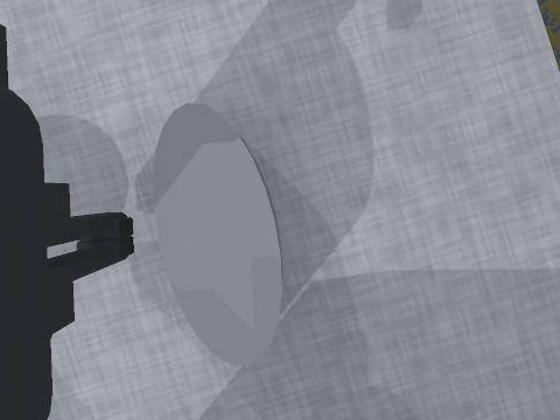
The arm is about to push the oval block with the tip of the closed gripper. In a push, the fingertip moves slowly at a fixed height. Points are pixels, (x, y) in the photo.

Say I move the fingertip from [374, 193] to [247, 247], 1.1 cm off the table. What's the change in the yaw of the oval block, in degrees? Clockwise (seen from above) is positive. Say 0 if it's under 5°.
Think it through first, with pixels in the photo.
In the photo, it goes mostly left.
The center of mass is at [222, 230].
The push's line passes below the center of mass.
Pushing left, below the center of mass, turns it clockwise.
Answer: 18
